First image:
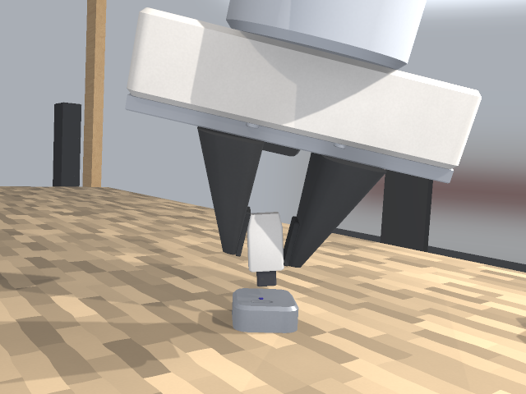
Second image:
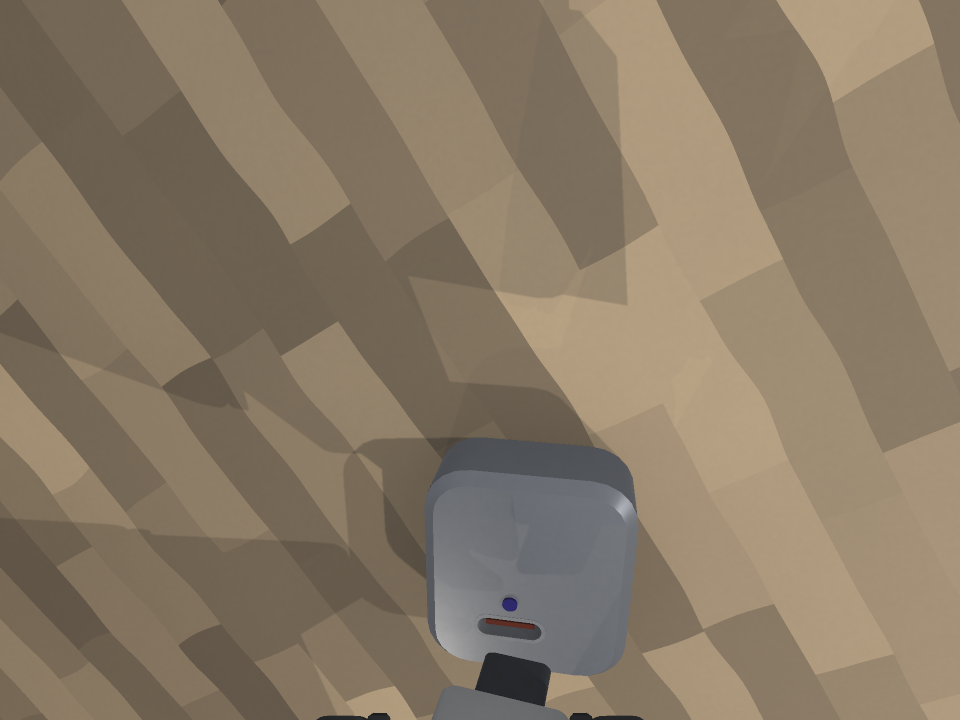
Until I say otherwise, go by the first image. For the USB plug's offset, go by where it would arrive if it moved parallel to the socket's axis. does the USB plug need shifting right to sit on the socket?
no
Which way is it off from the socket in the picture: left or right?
Right
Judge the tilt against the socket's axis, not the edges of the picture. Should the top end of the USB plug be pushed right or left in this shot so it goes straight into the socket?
Right.
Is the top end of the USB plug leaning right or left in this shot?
Left.
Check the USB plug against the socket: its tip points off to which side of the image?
Right
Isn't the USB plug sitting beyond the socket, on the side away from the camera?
Yes
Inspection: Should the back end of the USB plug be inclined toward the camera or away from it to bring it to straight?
The back end should be inclined 4° away from the camera.
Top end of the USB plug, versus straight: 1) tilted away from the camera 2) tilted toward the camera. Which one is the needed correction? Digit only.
1
